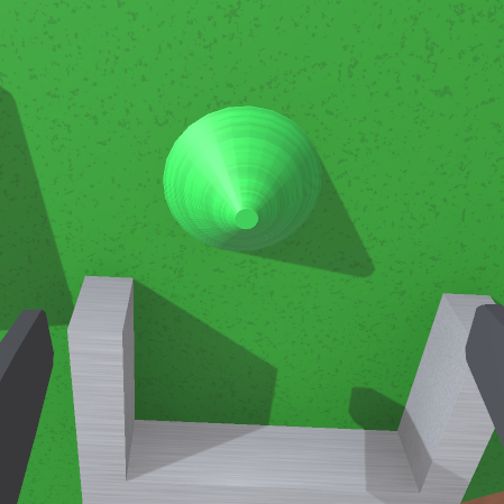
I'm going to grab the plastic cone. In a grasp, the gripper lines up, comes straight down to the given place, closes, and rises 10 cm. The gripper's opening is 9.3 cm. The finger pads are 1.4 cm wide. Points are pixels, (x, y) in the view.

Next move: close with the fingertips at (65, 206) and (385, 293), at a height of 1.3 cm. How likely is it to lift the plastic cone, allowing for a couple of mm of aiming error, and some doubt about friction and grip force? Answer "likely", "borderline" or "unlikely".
unlikely
